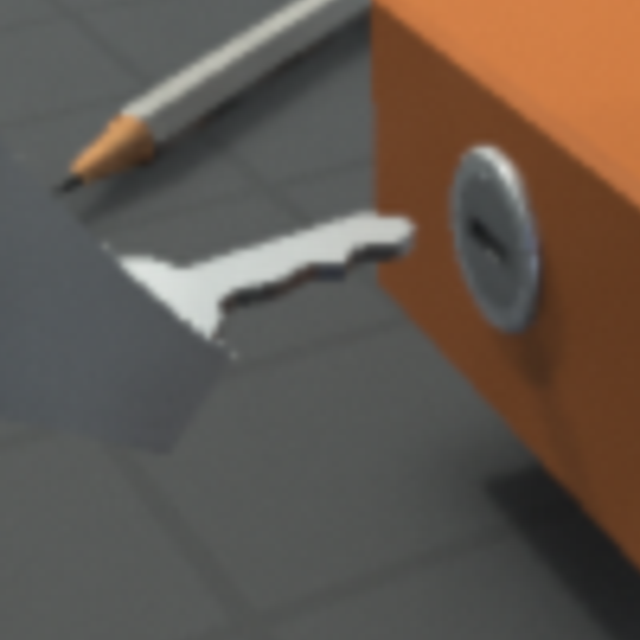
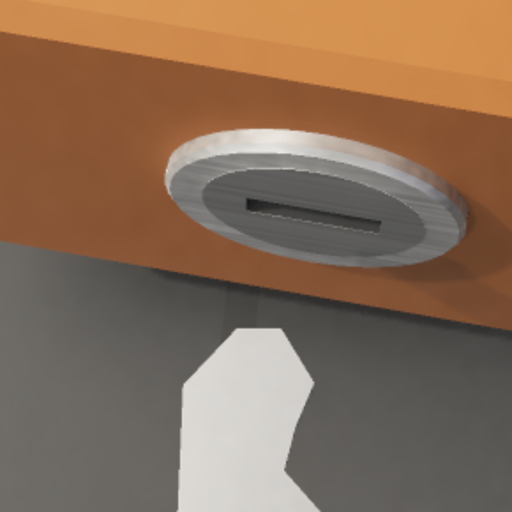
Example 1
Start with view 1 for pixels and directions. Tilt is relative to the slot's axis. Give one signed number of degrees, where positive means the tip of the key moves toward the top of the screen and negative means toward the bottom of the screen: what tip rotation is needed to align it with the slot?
-4

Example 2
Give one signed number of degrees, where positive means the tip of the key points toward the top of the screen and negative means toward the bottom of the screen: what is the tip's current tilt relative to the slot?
4

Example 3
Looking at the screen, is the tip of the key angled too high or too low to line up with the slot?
Too high

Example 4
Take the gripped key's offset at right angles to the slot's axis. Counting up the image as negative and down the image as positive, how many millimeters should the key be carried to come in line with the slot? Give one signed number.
+2.9 mm

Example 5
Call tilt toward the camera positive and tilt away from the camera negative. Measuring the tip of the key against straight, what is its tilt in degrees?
-10°

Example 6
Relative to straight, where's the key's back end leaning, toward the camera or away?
It's leaning toward the camera.
